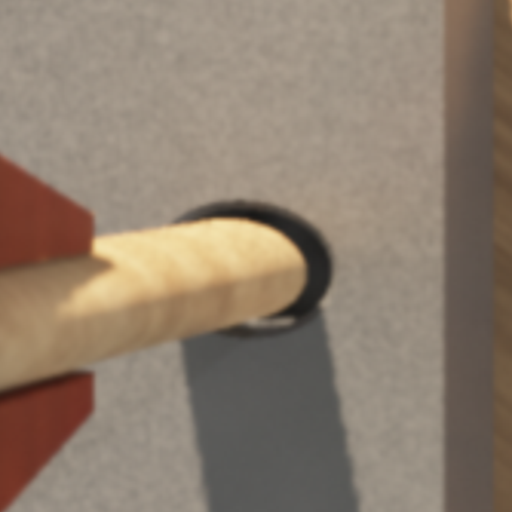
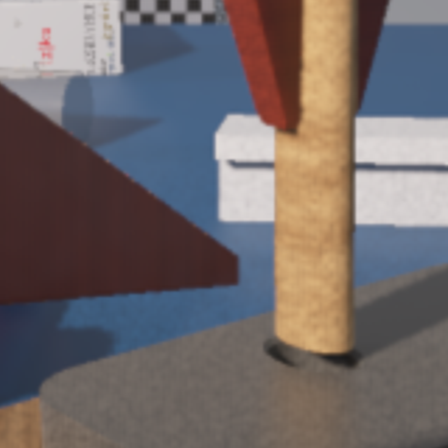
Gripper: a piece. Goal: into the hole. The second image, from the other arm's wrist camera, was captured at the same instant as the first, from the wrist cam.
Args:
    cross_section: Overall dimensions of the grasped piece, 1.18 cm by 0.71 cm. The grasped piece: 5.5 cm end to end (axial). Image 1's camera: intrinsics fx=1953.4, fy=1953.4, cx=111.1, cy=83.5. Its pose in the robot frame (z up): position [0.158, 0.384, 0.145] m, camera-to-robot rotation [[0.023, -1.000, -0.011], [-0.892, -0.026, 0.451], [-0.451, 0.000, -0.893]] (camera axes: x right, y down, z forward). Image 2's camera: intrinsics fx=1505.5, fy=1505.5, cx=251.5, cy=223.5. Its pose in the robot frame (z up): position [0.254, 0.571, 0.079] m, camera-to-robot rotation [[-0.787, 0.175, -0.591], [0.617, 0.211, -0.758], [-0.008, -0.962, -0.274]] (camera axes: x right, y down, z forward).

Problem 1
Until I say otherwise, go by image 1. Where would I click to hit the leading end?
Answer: [229, 270]

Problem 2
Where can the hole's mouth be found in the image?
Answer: [242, 269]

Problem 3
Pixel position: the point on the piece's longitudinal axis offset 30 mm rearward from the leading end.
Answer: [24, 313]

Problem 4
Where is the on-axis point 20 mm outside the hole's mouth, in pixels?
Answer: [120, 295]

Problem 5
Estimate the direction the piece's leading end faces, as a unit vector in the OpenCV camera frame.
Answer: [0.45, 0.00, 0.89]

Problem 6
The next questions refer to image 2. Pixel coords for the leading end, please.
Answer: [313, 338]

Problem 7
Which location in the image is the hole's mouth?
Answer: [313, 353]

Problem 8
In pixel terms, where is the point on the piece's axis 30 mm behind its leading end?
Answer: [314, 93]

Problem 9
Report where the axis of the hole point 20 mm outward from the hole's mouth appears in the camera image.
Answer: [313, 194]

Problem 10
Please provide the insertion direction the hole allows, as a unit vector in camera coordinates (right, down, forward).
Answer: [0.01, 0.96, 0.27]

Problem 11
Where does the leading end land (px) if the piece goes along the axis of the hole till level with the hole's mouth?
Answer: [313, 353]

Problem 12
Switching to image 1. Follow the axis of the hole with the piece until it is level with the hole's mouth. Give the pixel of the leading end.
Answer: [240, 267]

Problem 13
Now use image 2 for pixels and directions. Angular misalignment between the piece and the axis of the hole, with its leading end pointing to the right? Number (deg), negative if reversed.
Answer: 0.0
